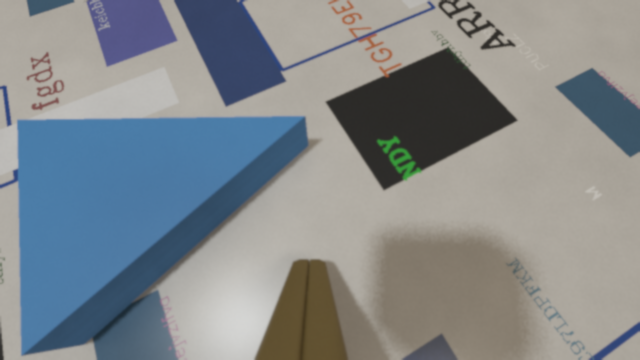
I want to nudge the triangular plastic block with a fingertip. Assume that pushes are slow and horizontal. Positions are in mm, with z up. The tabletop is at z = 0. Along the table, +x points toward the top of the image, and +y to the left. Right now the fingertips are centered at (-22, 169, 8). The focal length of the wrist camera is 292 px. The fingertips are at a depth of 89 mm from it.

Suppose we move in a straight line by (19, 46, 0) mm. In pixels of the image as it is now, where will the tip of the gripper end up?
(170, 206)

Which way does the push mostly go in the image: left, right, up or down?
left

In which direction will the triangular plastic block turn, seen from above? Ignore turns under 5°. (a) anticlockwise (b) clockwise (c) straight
c

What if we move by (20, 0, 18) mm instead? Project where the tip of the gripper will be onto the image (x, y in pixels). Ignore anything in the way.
(307, 180)

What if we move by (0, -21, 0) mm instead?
(378, 264)
